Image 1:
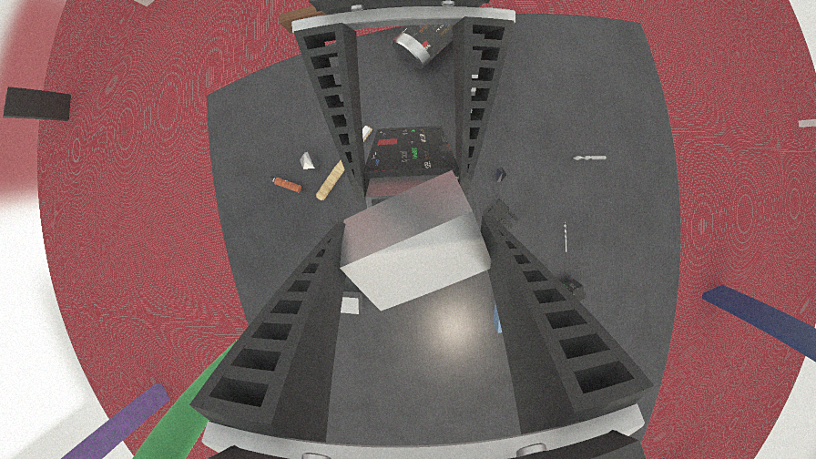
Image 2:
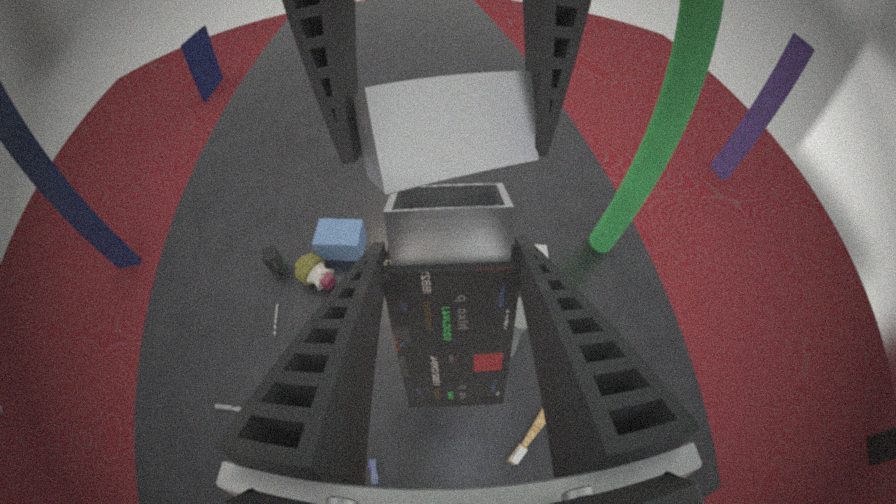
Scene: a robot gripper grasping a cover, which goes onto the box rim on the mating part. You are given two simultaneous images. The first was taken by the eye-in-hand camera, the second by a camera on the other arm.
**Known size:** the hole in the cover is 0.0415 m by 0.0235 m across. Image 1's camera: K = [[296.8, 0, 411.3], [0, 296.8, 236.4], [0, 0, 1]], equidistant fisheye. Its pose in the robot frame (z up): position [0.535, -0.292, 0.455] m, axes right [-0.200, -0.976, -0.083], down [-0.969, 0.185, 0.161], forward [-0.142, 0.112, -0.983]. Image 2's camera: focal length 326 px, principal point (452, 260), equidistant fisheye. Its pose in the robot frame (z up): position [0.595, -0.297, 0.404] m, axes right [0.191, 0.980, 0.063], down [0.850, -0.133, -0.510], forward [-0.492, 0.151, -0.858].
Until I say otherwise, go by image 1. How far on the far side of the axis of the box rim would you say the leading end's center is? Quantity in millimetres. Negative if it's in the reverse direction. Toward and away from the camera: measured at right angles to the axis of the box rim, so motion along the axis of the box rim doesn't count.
-4.8
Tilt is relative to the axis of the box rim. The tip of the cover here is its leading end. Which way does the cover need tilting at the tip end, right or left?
Right
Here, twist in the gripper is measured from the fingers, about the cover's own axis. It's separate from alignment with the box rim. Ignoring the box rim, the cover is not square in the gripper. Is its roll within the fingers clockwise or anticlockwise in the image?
Anticlockwise
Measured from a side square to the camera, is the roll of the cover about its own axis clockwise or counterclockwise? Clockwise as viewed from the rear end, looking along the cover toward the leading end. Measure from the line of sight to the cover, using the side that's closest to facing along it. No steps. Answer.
counterclockwise
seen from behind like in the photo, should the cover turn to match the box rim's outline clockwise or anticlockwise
clockwise
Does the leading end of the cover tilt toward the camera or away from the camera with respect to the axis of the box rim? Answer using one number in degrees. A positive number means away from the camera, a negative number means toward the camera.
-5
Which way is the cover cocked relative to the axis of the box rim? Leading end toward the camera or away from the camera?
toward
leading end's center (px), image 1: (411, 220)
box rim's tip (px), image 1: (412, 216)
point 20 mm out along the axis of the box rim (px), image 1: (413, 243)
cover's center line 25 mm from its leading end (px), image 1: (419, 264)
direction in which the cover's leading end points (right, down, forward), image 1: [-0.12, -0.64, 0.76]
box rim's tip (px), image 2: (448, 195)
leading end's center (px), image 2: (449, 167)
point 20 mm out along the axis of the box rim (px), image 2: (445, 136)
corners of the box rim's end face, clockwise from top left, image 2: (393, 187), (502, 183), (513, 207), (383, 212)
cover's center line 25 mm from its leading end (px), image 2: (437, 85)
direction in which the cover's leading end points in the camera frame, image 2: [0.13, 0.87, 0.47]
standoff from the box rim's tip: 11.1 mm
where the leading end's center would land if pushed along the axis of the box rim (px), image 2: (450, 201)
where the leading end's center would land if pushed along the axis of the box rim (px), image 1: (410, 206)
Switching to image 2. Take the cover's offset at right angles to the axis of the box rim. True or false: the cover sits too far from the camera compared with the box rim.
False
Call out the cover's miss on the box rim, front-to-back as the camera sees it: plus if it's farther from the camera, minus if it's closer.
-4.8 mm
